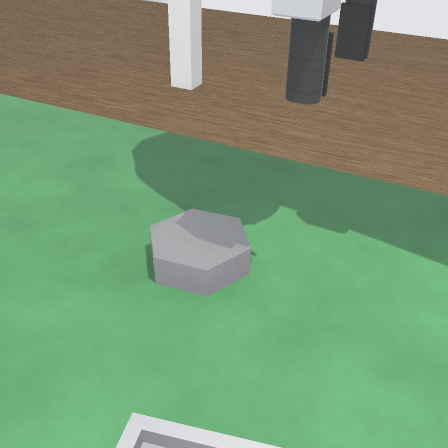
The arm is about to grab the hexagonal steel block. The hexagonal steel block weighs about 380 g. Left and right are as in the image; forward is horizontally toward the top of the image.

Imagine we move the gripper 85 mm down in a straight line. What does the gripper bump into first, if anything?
Nothing
